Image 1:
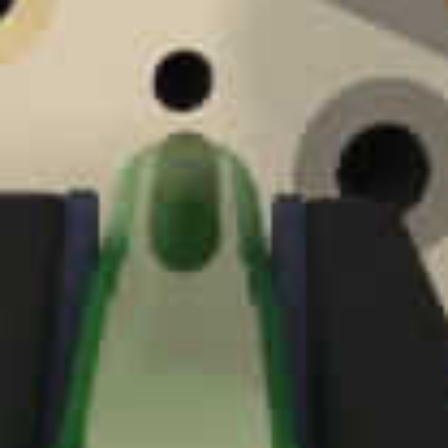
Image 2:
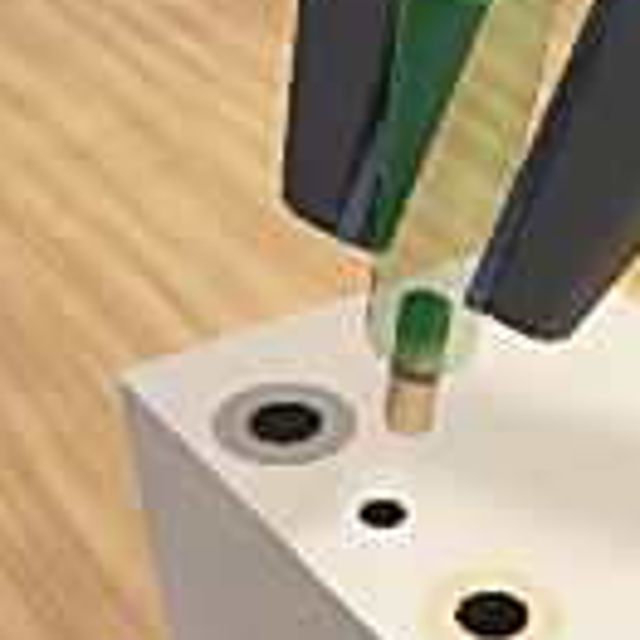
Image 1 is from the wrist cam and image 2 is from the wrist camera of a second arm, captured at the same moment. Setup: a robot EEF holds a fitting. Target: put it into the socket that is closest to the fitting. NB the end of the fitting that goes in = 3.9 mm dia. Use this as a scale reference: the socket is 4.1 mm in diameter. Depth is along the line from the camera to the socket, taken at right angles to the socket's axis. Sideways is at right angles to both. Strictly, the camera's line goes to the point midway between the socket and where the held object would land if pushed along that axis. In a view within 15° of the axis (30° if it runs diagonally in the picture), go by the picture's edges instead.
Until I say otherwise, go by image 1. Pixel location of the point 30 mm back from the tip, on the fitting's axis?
[178, 419]
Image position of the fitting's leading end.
[186, 162]
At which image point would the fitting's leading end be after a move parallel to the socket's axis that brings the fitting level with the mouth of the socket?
[164, 117]
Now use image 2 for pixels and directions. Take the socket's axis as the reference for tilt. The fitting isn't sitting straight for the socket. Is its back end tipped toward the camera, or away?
Toward
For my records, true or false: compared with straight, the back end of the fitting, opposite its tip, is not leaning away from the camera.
True
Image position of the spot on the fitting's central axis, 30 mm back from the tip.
[469, 56]
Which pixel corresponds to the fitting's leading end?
[406, 420]
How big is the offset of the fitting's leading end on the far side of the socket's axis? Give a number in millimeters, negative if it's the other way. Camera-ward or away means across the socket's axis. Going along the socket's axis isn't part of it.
1.3
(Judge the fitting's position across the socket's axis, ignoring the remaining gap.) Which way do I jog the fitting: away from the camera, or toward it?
toward
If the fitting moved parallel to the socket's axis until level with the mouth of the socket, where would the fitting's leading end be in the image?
[409, 503]
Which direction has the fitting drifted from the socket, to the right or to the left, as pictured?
It has drifted to the right.
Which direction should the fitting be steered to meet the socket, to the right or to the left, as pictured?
It should be steered to the left.
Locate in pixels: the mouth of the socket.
[382, 513]
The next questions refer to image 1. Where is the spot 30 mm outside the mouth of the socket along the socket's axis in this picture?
[294, 279]
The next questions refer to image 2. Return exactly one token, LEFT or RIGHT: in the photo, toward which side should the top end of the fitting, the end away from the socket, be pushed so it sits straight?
LEFT
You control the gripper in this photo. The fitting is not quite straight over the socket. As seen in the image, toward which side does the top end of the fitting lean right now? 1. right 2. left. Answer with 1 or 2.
1
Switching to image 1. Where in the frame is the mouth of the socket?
[183, 81]
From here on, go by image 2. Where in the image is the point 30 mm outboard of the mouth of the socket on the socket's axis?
[366, 159]
